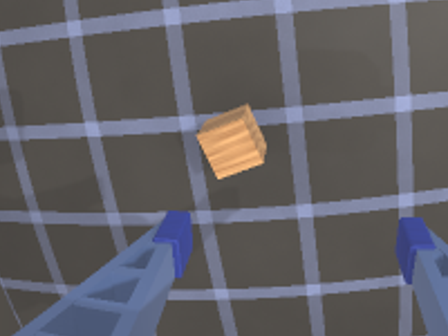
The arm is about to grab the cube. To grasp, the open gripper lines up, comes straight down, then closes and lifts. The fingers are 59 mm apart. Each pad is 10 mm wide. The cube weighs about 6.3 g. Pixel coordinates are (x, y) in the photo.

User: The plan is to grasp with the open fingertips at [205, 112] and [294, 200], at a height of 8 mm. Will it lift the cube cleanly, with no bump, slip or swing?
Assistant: Yes.
